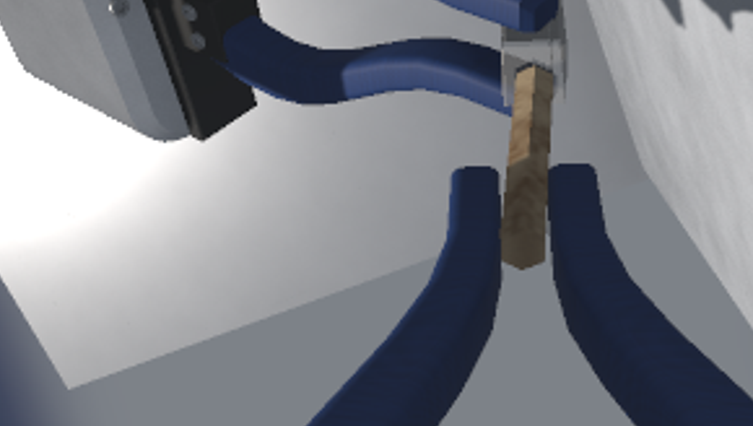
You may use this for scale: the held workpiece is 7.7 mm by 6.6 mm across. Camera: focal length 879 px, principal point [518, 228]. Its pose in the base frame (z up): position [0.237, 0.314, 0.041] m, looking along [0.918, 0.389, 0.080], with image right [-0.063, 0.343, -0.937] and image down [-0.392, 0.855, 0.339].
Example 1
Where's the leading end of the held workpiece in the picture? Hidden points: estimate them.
[534, 83]
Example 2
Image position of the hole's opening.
[534, 77]
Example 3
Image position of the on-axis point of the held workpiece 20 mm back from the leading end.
[529, 150]
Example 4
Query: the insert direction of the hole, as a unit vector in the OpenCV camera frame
[-0.03, -0.70, 0.72]
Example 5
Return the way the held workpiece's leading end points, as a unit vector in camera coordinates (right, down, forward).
[0.06, -0.68, 0.73]
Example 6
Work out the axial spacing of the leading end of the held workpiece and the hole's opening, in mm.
2.1
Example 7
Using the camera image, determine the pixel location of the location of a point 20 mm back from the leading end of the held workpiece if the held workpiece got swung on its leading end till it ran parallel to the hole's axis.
[539, 153]
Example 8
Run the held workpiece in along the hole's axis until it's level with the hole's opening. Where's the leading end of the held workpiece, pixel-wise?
[534, 76]
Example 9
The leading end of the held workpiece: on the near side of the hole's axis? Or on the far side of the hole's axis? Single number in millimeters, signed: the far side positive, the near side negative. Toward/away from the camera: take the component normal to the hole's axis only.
-0.2
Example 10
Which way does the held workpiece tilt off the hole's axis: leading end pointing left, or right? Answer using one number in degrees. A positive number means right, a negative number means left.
5
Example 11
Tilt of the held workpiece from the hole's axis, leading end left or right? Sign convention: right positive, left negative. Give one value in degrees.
5
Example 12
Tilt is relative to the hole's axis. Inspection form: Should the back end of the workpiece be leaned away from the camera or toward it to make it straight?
The back end should be leaned 2° away from the camera.
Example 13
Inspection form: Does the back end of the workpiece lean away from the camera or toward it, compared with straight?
The back end leans 2° toward the camera.
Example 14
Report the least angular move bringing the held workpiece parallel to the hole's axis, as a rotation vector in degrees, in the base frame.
[-2, -4, -3]
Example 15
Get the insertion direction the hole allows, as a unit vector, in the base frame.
[0.93, -0.32, -0.16]
